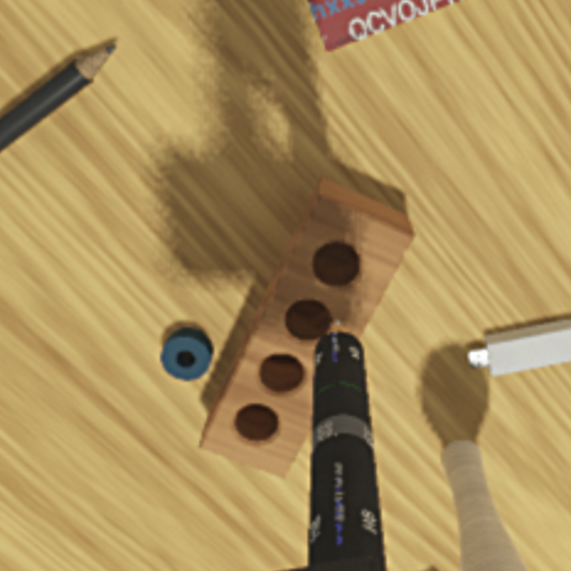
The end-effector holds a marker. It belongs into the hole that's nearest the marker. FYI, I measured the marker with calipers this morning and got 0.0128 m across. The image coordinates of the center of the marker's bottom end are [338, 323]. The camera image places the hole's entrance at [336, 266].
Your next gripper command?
It's lined up and straight, so push it straight in.
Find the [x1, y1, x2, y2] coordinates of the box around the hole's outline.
[311, 243, 360, 288]
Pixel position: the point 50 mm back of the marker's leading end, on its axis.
[342, 432]
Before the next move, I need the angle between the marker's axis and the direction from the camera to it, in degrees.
27°
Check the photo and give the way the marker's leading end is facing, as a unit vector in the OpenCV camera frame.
[-0.04, -0.36, 0.93]
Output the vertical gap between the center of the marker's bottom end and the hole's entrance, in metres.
0.0426 m
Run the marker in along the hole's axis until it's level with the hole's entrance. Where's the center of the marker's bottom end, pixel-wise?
[336, 266]
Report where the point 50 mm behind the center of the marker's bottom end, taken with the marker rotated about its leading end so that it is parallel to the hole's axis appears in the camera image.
[341, 432]
